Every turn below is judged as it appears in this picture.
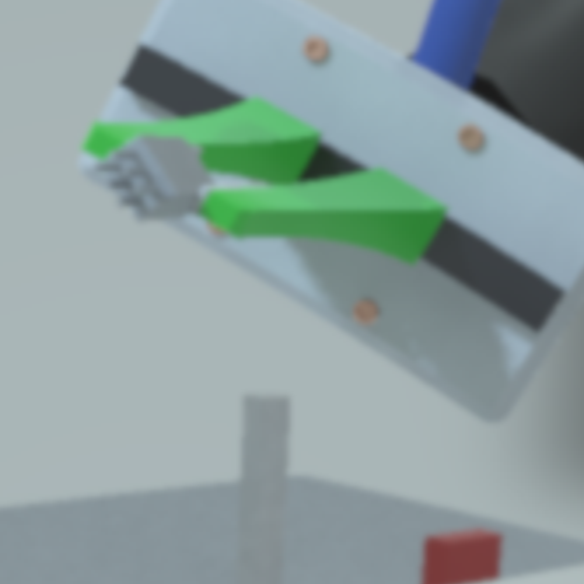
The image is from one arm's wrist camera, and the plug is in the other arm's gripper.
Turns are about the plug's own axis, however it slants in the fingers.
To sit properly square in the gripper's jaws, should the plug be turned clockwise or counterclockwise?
Counterclockwise
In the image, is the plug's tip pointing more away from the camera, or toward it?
Toward
